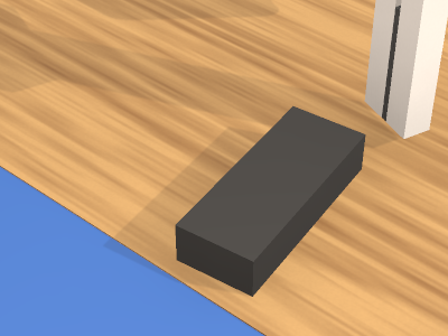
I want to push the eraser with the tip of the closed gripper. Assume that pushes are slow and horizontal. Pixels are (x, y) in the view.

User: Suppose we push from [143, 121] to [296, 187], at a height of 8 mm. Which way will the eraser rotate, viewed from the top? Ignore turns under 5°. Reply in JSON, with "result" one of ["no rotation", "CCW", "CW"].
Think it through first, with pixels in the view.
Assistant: In the view, it goes mostly right.
The center of mass is at [274, 195].
The push's line passes above the center of mass.
Pushing right, above the center of mass, turns it clockwise.
Answer: {"result": "CW"}
